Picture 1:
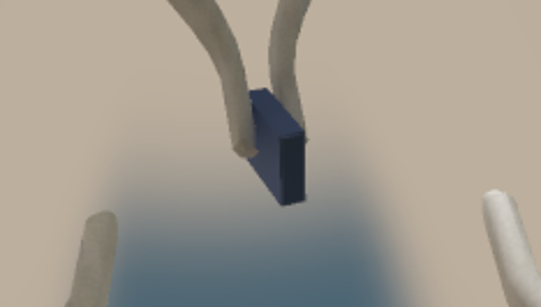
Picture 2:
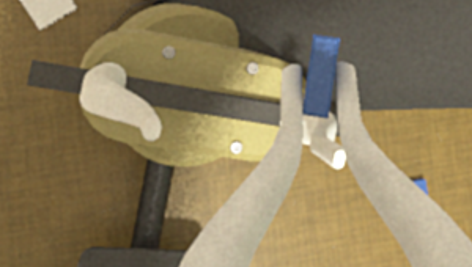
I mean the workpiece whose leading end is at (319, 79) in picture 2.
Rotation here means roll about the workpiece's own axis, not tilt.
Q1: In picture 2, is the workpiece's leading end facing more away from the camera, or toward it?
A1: Away
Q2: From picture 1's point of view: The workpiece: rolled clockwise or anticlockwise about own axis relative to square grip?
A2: Anticlockwise
